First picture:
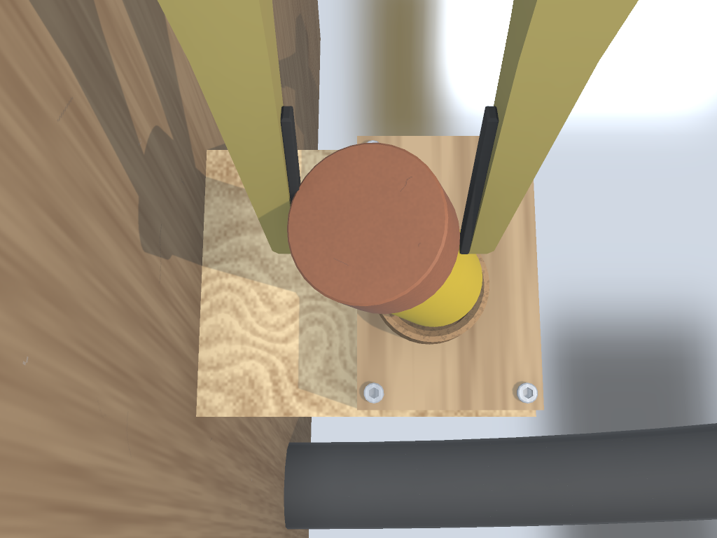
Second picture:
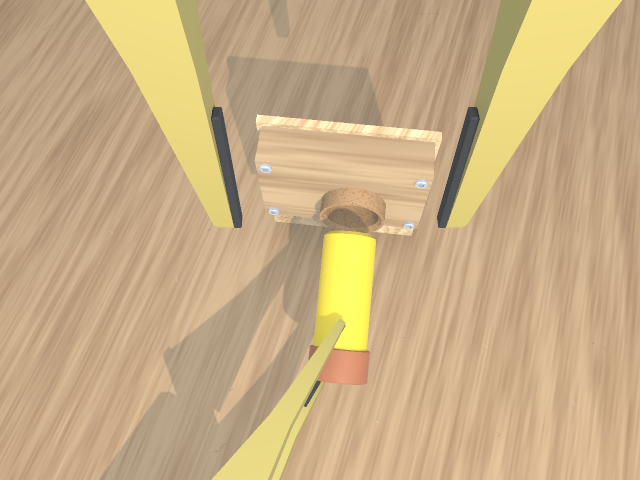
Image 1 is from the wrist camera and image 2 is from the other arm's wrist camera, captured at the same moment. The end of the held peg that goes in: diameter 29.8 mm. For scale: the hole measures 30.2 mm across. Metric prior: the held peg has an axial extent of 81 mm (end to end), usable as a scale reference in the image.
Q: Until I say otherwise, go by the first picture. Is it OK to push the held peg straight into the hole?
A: No. Tilt the held peg's back end 16 degrees right, pivoting on its tip. Then slide it straight in.
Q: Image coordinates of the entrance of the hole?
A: (431, 283)
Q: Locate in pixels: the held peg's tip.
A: (434, 279)
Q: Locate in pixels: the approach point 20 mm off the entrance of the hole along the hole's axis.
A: (438, 273)
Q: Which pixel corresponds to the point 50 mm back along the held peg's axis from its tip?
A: (399, 250)
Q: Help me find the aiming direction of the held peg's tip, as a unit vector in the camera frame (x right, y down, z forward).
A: [0.28, 0.15, 0.95]
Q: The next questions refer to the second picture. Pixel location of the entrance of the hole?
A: (351, 219)
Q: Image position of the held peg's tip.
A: (350, 234)
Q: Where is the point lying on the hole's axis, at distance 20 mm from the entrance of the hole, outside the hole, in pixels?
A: (348, 251)
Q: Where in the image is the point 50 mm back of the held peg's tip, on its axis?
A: (342, 323)
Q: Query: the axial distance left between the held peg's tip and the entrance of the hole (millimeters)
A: 9.8 mm
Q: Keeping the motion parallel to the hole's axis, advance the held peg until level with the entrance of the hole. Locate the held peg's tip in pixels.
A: (352, 219)
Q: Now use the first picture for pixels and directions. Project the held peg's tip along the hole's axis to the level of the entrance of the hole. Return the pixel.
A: (431, 284)
